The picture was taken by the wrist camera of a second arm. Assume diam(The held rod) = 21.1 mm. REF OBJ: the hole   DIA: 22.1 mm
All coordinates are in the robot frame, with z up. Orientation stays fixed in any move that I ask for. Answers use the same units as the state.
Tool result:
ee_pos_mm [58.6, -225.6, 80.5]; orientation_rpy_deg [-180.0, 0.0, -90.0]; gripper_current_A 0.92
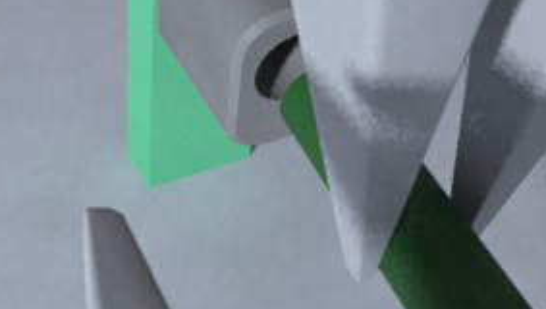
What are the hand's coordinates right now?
[58.6, -225.6, 80.5]
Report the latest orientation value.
[-180.0, 0.0, -90.0]
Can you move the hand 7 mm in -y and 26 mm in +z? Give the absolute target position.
[58.6, -232.6, 106.5]
